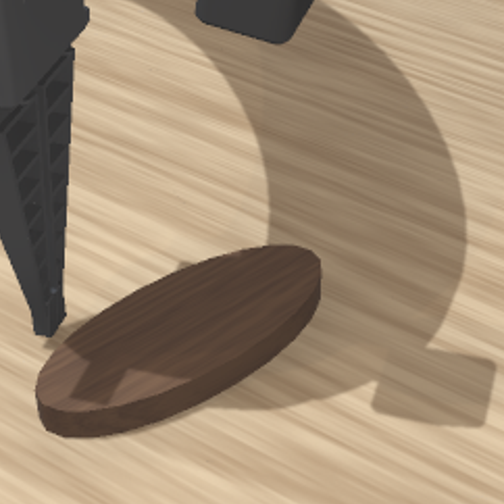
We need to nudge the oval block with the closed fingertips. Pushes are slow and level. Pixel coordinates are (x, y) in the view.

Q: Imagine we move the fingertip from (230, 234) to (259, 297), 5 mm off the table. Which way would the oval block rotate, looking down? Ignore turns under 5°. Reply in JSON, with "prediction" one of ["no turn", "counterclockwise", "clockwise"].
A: {"prediction": "clockwise"}
